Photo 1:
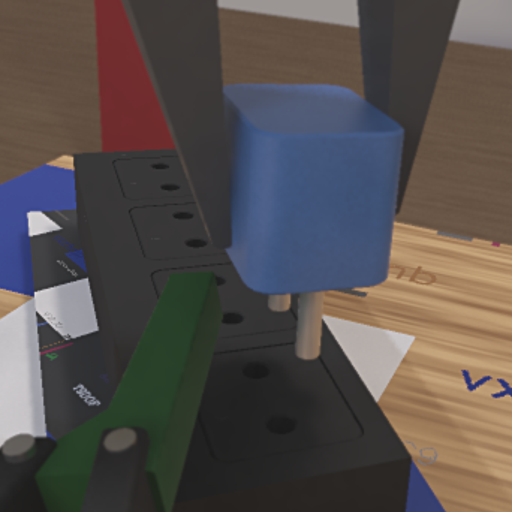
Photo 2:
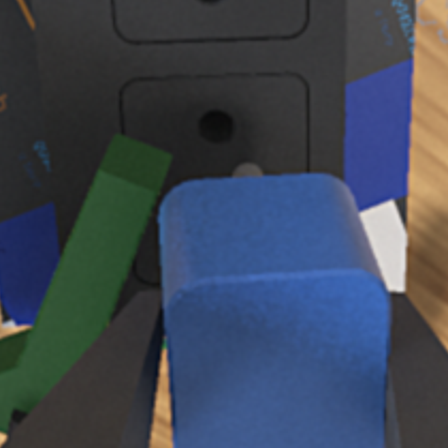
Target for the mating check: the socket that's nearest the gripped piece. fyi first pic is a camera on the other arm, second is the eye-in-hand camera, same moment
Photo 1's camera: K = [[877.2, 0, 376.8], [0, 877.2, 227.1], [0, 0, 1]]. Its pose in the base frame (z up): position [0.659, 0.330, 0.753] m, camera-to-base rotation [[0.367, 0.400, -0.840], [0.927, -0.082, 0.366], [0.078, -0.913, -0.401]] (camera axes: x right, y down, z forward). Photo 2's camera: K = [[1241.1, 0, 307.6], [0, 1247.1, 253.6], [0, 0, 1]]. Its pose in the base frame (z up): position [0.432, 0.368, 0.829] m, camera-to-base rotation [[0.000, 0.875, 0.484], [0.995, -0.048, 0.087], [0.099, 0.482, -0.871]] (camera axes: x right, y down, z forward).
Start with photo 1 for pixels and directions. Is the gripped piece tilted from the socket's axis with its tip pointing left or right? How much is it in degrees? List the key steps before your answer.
Tip at [292, 330]
30 mm back along its center line: [302, 183]
If it were straight, that would be at [298, 185]
The difference has a component of 3.2 px right
At about 5.59 px/mm, that's 3.2 / 5.59 = 0.6 mm
Its rear end leans asin(0.6 / 30) = 1° that way, so its tip points left
Answer: 1° left
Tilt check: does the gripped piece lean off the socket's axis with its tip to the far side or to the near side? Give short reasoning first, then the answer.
Tip at [292, 330]
30 mm back along its center line: [302, 183]
If it were straight, that would be at [298, 185]
The difference has a component of 2.0 px to the far side
At about 2.02 px/mm, that's 2.0 / 2.02 = 1.0 mm
Its rear end leans asin(1.0 / 30) = 2° that way, so its tip points to the near side
Answer: Near side
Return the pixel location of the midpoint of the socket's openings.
[268, 395]
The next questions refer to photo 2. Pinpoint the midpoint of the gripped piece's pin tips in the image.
[248, 234]
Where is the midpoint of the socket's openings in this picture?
[218, 183]
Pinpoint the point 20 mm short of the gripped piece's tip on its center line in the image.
[261, 300]
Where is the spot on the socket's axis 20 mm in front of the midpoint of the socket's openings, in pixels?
[223, 243]
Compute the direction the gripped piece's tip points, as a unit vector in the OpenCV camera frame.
[-0.13, -0.46, 0.88]
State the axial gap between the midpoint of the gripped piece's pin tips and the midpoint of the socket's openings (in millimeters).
15.1
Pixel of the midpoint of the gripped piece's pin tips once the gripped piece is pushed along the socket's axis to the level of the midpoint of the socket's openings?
[243, 189]
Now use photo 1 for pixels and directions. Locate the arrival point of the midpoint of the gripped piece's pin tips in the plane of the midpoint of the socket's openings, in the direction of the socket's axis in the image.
[289, 396]
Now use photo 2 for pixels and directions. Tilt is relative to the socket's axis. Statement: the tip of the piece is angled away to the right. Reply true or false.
false
